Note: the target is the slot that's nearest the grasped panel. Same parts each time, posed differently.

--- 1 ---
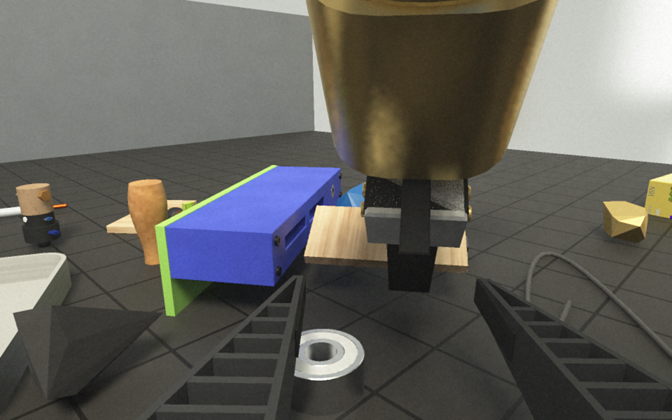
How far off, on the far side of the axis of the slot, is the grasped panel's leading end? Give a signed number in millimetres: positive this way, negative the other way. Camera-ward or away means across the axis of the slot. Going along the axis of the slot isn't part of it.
8.0

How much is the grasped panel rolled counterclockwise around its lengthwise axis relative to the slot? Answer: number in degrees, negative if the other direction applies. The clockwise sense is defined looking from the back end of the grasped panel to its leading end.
28.2
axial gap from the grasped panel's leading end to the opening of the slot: 6.3 mm

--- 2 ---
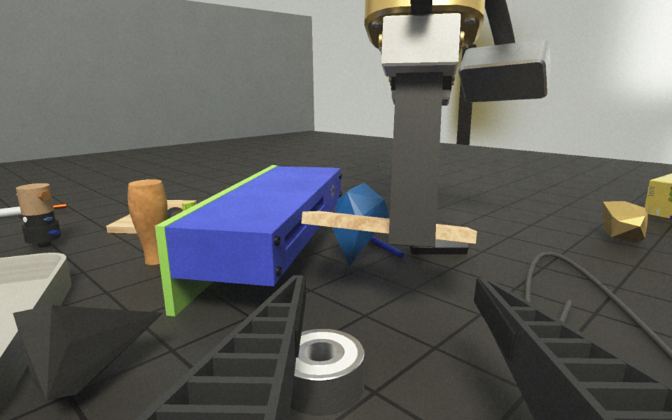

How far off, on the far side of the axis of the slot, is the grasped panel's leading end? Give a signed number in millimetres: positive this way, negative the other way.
-2.4

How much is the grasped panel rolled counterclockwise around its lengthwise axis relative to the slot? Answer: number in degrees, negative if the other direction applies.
-15.3
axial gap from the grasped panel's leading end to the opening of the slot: 8.3 mm

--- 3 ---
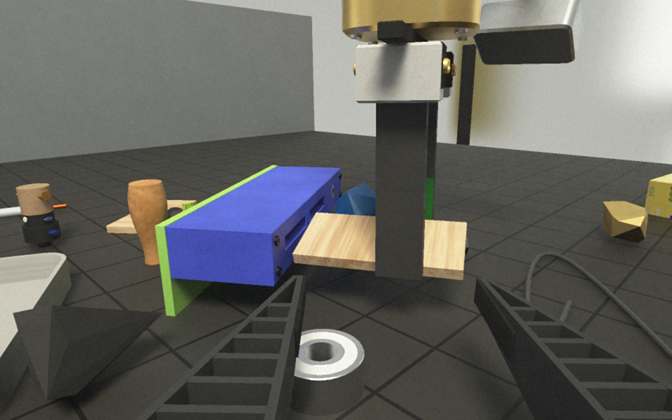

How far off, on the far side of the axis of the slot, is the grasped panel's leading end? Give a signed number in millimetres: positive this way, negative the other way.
0.9

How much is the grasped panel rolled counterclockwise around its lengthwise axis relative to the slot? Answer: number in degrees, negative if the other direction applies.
17.3
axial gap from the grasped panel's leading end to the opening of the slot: 5.1 mm

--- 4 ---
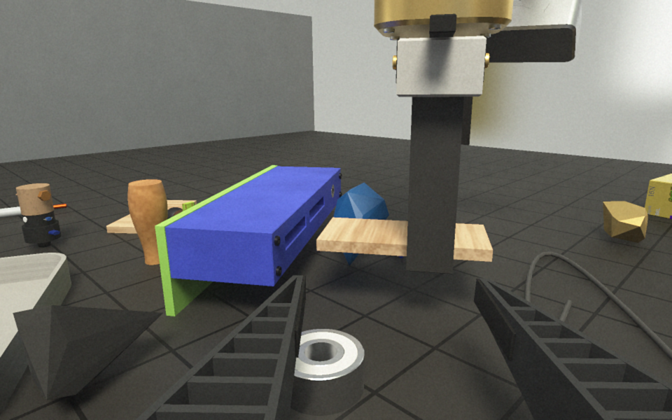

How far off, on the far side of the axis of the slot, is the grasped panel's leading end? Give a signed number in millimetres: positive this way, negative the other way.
0.0

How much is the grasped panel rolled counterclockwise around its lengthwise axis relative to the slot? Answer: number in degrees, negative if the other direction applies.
0.0
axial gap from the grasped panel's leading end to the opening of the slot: 16.1 mm

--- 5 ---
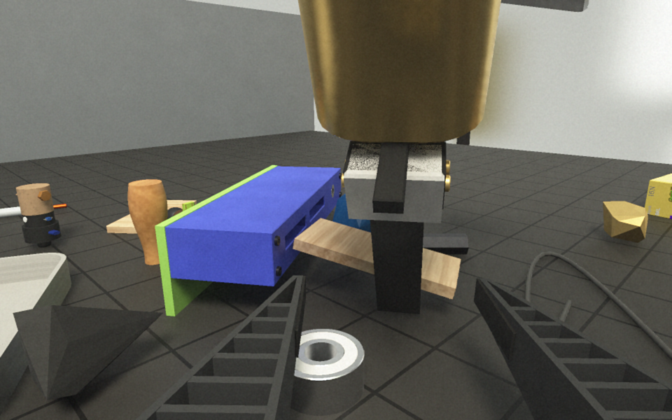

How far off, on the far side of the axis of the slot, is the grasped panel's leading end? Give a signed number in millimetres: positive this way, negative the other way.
6.5

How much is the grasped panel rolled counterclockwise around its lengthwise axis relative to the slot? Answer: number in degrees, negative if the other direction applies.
0.5
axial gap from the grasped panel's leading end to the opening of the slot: 4.5 mm
